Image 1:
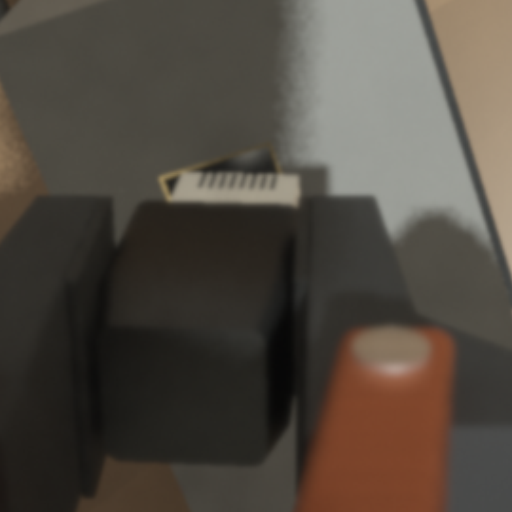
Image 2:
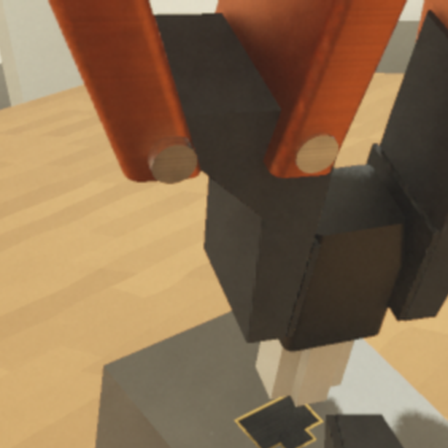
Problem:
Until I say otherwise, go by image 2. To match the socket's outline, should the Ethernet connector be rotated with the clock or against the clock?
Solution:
against

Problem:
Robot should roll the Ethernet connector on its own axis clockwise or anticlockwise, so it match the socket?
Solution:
anticlockwise

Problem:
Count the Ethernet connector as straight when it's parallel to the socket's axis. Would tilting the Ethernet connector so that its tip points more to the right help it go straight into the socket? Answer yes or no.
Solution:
no

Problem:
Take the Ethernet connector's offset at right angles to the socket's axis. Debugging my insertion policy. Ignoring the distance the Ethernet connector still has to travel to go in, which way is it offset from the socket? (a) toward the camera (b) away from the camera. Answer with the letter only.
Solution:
b

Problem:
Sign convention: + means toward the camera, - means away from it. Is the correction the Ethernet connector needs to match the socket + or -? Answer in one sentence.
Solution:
The correction is +.

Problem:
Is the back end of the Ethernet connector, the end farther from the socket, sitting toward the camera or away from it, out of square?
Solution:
Toward the camera
